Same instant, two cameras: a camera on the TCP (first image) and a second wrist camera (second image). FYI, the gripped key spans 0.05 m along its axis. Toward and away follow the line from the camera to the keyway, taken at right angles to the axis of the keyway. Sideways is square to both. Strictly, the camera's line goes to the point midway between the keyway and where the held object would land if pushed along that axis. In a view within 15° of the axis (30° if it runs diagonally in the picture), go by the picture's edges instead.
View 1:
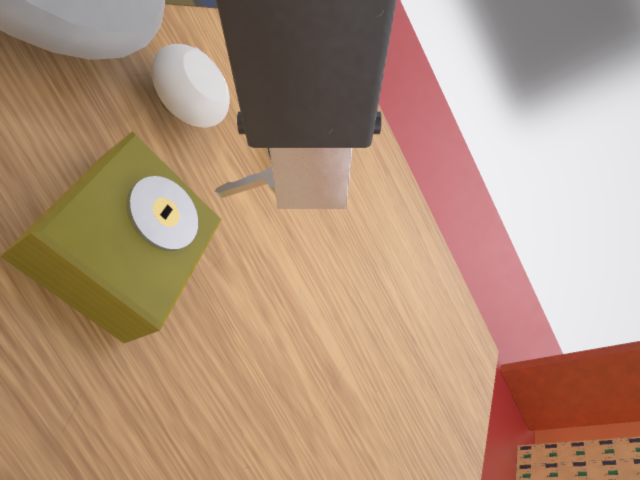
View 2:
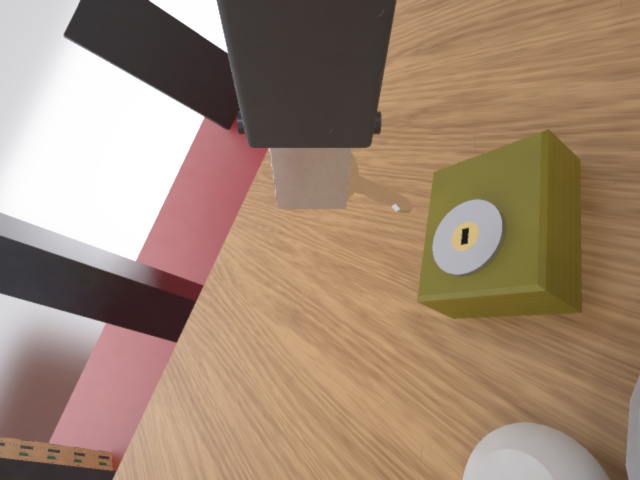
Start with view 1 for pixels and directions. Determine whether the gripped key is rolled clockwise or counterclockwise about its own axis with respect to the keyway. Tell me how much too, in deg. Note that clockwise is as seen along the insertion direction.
3° counterclockwise
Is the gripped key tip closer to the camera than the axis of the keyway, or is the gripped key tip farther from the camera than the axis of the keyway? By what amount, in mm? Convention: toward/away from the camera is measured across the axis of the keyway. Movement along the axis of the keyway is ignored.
1.3 mm farther
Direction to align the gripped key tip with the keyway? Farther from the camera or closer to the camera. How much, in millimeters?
1.3 mm closer
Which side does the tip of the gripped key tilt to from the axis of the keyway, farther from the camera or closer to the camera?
Closer
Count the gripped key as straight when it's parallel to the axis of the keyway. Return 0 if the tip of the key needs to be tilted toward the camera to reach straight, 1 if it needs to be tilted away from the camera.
1
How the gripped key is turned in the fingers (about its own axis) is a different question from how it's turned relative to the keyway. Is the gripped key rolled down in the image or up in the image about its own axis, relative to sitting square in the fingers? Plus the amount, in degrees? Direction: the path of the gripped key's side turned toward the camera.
14° up
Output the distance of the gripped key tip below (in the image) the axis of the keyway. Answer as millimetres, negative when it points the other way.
3.2
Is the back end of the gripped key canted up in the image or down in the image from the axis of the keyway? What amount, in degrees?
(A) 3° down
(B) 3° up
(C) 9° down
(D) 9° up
C
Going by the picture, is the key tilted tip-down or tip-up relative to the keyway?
tip-up
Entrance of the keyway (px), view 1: (166, 212)
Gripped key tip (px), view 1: (217, 192)
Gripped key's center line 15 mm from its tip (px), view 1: (249, 181)
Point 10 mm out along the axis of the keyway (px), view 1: (181, 202)
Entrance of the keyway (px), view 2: (465, 236)
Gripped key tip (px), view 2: (410, 209)
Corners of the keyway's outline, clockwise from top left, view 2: (462, 229), (469, 227), (467, 243), (460, 245)
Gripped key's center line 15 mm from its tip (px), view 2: (376, 193)
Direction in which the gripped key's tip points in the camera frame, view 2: [0.87, 0.35, 0.36]
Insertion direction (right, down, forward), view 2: [0.78, 0.38, 0.50]
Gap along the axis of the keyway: 27.2 mm
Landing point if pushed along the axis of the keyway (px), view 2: (457, 238)
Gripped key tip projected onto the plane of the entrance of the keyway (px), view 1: (172, 217)
